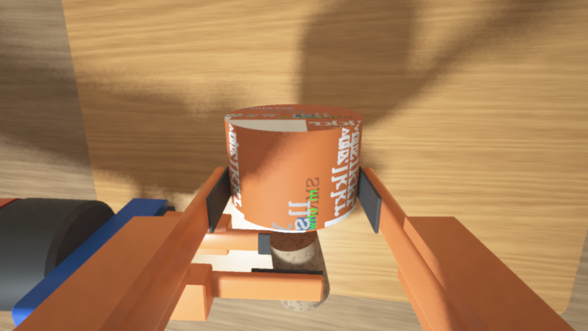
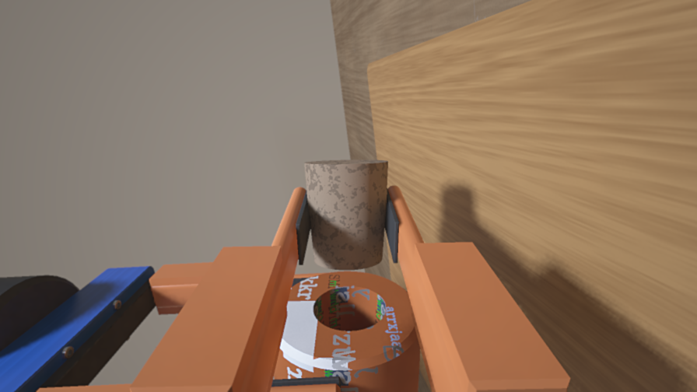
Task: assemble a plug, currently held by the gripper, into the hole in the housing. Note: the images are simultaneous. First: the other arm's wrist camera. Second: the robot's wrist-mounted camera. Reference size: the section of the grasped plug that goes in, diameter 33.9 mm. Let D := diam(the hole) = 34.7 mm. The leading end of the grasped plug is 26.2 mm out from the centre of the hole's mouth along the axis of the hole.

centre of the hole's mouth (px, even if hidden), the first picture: (294, 198)
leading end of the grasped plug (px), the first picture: (293, 236)
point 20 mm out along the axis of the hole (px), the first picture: (294, 227)
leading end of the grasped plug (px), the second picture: (348, 258)
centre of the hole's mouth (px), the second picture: (349, 306)
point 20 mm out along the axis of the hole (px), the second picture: (348, 269)
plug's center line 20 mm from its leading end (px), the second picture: (347, 214)
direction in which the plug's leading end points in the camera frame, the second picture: [0.02, 0.99, 0.15]
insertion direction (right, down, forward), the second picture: [0.02, 0.95, 0.31]
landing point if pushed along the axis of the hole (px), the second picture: (349, 307)
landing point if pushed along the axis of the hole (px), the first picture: (293, 198)

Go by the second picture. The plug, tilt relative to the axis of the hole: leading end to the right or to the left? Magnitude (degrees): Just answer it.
0°

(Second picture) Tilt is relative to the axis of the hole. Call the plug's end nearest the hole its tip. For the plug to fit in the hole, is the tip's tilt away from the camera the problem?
No
